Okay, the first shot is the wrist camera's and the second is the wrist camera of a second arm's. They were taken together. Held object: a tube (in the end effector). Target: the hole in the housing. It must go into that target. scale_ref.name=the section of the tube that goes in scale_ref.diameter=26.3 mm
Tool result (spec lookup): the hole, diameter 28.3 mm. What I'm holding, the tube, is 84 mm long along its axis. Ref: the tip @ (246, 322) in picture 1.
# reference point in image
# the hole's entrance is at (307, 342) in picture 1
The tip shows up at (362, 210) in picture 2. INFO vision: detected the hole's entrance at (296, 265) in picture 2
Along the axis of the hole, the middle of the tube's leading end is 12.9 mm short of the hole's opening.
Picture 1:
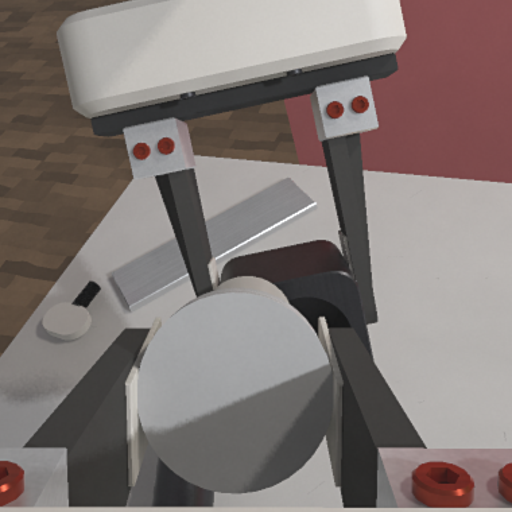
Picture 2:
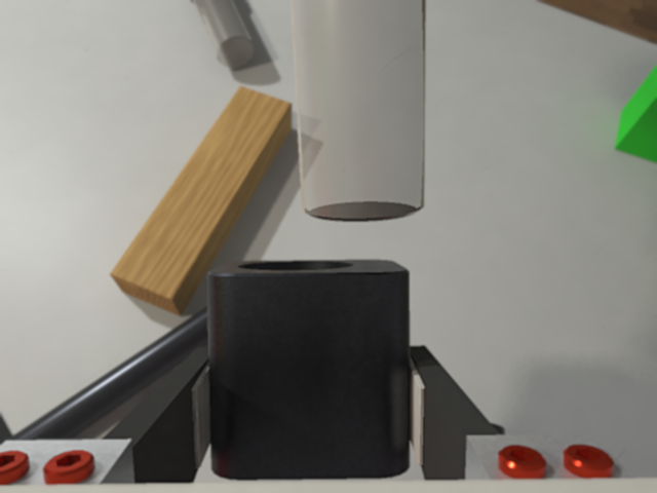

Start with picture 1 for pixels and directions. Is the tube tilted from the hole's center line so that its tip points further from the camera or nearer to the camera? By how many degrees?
12 deg further

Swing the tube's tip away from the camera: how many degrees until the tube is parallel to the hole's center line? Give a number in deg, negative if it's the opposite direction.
-12

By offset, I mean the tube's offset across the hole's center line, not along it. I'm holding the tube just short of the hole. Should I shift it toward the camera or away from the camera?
I should shift it away from the camera.

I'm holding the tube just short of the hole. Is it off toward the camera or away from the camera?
It's off toward the camera.

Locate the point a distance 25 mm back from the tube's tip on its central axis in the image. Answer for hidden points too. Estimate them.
(244, 336)

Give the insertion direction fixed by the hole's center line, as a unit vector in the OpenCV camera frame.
[0.00, -0.14, 0.99]

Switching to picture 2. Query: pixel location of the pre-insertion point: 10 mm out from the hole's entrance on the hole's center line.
(295, 224)

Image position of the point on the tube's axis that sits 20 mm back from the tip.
(360, 115)

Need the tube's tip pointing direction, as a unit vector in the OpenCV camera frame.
[0.04, 0.97, 0.25]

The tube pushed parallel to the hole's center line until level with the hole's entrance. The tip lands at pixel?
(363, 269)

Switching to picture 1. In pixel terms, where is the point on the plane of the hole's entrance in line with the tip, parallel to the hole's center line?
(247, 308)
